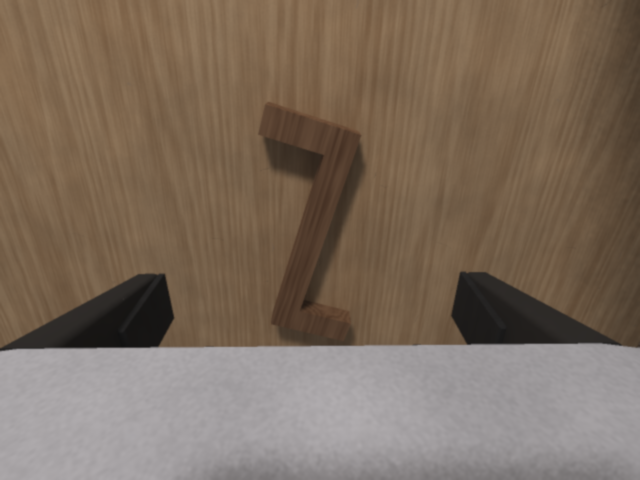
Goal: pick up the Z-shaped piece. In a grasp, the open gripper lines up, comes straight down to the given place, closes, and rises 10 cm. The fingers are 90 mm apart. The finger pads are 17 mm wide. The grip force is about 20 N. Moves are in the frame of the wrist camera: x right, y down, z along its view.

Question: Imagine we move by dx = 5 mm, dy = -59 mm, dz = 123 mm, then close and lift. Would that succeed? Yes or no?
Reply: Yes

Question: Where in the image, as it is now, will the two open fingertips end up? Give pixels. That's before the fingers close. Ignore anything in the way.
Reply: (255, 176) and (392, 176)
